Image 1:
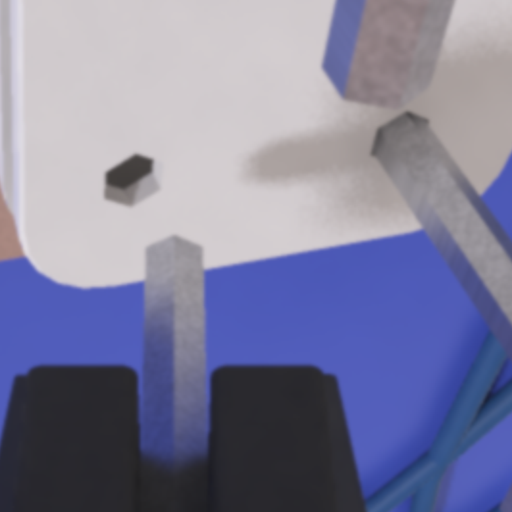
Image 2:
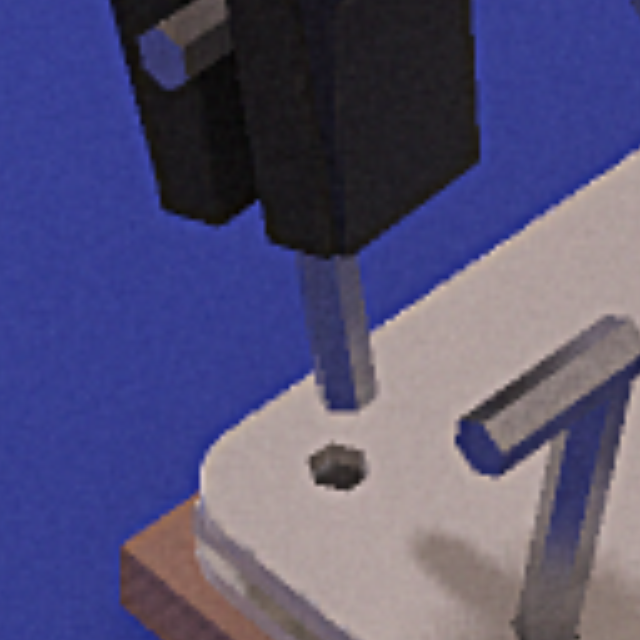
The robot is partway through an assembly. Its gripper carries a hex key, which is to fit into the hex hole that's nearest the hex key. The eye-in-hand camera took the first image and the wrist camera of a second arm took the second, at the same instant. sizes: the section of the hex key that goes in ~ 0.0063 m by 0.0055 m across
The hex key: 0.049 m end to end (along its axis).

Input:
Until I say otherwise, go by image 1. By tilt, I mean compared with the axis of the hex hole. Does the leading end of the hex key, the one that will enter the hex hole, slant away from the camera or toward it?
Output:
away
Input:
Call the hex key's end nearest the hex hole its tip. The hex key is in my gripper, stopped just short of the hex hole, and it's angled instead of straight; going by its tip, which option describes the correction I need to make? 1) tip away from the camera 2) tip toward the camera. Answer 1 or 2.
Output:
2
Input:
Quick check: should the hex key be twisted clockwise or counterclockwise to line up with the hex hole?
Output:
clockwise
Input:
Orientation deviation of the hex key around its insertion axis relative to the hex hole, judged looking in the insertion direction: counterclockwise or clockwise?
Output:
counterclockwise
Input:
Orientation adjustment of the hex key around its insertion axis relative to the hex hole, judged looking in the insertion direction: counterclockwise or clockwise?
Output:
clockwise
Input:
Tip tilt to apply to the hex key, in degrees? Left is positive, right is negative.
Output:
+17°
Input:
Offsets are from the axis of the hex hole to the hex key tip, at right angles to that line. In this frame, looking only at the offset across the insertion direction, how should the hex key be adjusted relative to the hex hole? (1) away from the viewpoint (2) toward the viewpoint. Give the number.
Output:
2
